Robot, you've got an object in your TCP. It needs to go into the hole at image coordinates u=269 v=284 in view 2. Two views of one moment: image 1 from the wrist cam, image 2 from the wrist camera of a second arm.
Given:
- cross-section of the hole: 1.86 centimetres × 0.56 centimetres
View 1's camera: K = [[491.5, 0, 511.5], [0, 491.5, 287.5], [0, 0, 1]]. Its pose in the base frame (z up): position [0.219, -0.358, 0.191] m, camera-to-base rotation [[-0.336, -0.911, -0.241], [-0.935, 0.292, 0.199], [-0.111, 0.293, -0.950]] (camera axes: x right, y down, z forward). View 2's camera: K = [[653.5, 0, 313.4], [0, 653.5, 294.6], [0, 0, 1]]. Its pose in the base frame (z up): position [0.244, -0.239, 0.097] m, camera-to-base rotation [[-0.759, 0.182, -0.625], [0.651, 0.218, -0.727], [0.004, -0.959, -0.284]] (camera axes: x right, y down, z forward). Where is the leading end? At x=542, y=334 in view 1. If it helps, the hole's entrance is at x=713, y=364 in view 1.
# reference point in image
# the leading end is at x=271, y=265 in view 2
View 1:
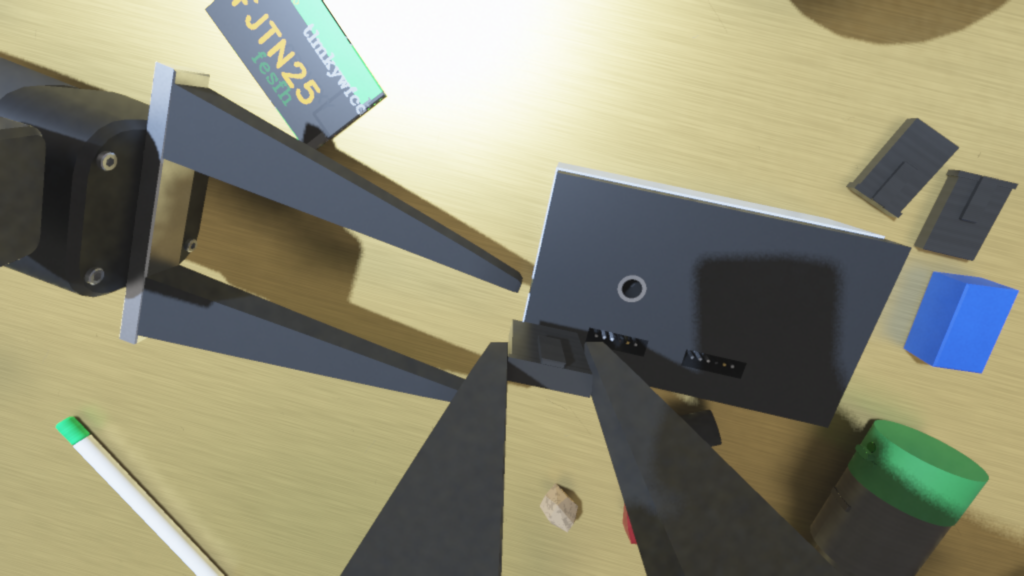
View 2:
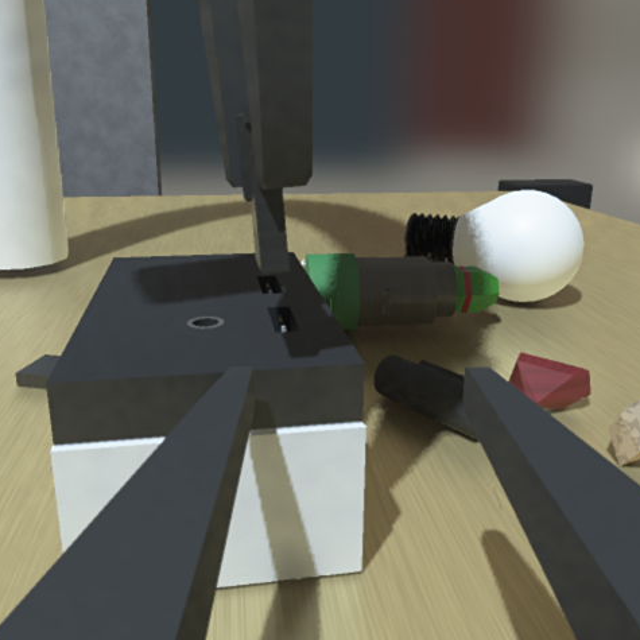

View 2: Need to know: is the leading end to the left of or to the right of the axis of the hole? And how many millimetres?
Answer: right, 0.6 mm

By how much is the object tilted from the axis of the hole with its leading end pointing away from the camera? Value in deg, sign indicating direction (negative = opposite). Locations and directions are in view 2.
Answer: -5

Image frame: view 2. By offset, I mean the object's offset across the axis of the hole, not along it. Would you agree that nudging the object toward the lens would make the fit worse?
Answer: Yes

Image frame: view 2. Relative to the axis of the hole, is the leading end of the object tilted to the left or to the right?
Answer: right

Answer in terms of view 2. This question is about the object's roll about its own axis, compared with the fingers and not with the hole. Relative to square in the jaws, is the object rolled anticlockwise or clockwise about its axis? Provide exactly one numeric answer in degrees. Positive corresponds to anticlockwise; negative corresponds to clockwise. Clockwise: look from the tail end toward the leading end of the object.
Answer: -13

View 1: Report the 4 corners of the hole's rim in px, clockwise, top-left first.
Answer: x=686, y=349, x=747, y=362, x=740, y=379, x=680, y=365

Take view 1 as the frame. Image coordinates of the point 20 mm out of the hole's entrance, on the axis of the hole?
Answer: x=734, y=397

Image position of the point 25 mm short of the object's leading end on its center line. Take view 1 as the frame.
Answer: x=548, y=372

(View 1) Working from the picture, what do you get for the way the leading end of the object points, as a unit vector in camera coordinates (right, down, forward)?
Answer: [0.01, -0.25, 0.97]

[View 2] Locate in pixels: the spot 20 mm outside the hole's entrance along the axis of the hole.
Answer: x=268, y=212

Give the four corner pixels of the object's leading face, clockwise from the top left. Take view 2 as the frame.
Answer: x=255, y=260, x=280, y=258, x=289, y=272, x=261, y=274

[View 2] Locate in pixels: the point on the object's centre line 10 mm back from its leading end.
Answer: x=266, y=212

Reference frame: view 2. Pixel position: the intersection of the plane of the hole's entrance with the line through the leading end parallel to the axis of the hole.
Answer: x=273, y=357

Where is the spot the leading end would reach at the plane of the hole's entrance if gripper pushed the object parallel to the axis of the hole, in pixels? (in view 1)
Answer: x=545, y=311

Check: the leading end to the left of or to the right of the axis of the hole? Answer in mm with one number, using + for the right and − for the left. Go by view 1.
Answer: -43.9

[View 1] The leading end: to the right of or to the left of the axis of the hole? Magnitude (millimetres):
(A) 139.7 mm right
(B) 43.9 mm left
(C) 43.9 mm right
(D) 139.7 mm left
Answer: B

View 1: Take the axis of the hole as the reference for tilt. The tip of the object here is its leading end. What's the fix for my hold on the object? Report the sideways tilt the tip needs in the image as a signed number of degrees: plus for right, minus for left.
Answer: 7°

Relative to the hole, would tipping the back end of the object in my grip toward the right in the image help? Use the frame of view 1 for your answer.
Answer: No
